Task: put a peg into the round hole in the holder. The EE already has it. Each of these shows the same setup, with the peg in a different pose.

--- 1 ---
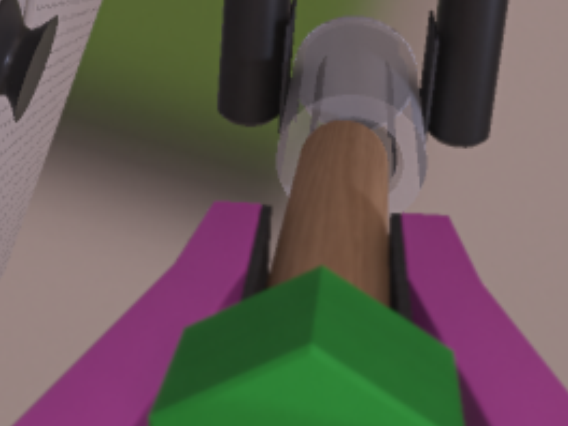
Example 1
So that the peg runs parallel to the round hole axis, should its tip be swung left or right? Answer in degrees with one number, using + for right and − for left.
-1
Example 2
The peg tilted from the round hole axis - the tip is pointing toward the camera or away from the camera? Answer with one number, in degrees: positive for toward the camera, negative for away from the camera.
-10
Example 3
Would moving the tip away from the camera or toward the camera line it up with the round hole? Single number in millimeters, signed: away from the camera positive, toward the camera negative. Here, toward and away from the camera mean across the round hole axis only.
2.2

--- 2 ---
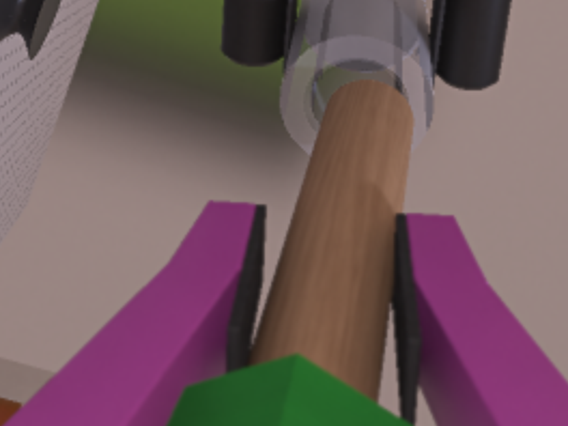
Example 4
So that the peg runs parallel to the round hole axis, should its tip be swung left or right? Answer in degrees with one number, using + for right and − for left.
-5
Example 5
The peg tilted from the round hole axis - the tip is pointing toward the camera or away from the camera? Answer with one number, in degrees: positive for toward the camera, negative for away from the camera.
-1
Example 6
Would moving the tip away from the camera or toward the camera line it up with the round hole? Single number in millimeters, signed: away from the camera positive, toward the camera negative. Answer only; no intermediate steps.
-0.8

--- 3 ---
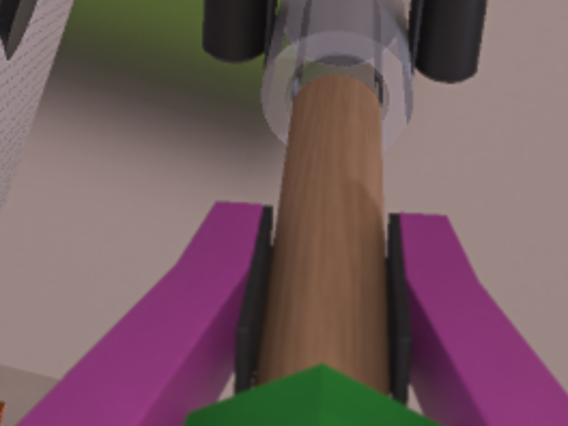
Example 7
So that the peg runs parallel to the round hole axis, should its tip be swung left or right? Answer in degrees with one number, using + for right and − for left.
0
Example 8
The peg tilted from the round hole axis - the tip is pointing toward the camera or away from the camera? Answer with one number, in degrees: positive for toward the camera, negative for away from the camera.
0
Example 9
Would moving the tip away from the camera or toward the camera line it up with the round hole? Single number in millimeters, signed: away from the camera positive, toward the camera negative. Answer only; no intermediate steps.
0.0

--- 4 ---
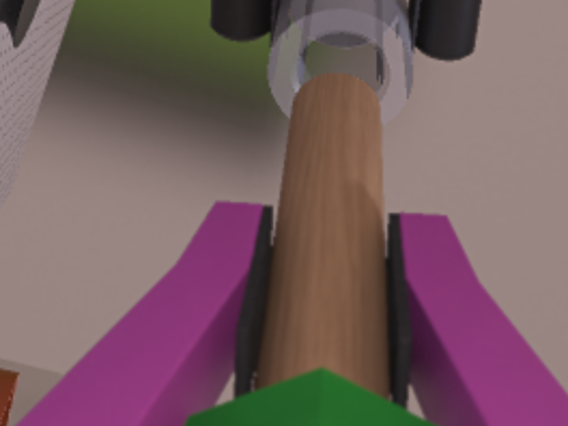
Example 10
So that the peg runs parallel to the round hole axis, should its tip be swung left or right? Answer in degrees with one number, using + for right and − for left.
0
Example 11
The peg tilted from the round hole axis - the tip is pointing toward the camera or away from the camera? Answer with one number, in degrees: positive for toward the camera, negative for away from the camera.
0
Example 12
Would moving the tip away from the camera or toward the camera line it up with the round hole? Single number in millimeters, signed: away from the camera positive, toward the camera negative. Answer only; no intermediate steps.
-0.1

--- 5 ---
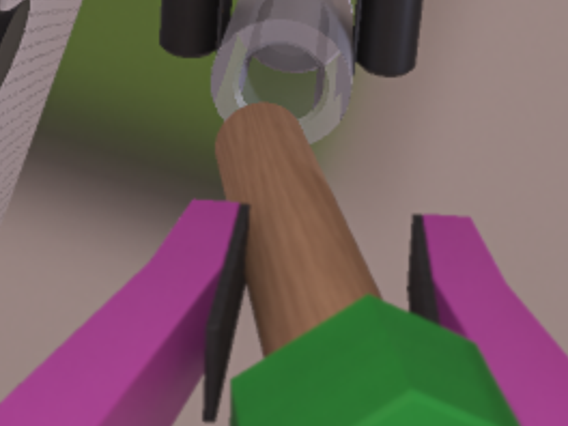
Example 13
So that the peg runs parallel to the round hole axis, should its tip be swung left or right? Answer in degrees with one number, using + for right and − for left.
14
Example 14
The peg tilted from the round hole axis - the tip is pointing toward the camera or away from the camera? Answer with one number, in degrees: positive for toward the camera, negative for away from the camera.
-7
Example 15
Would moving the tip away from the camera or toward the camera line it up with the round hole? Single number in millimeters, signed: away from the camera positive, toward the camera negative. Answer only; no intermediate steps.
-2.9

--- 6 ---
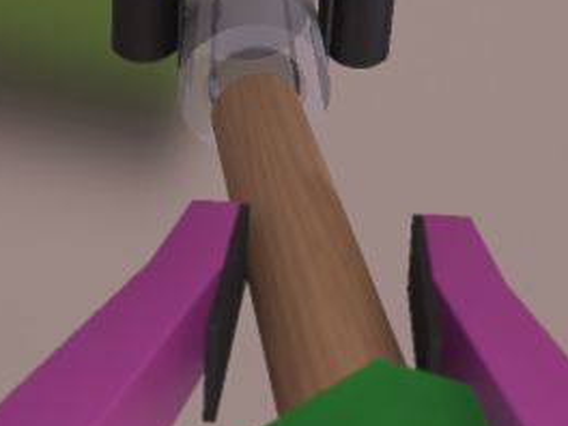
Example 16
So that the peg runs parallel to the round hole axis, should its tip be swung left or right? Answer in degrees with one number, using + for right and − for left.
8
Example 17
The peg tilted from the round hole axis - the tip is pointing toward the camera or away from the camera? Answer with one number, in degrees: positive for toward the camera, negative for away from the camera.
1
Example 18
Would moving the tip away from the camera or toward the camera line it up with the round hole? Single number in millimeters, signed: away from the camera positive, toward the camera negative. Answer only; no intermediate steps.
-0.2
